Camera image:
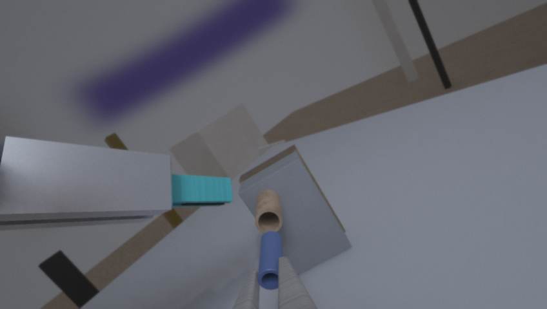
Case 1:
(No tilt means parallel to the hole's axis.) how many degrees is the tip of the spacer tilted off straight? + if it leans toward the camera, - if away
+4°
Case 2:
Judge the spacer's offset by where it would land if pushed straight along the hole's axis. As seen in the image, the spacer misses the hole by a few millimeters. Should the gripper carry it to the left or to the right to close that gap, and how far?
To the left, 1.3 mm
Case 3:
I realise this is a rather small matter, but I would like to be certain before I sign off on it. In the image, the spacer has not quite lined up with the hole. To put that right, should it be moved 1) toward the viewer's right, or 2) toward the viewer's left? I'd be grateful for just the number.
2
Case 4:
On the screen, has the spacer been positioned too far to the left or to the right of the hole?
It has been positioned too far to the right.
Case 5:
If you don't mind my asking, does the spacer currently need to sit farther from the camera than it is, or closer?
farther
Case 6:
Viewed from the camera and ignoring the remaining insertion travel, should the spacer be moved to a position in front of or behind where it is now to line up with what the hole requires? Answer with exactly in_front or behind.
behind
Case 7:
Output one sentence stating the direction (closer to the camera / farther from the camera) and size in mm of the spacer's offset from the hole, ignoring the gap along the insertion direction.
The spacer is 1.7 mm closer to the camera.
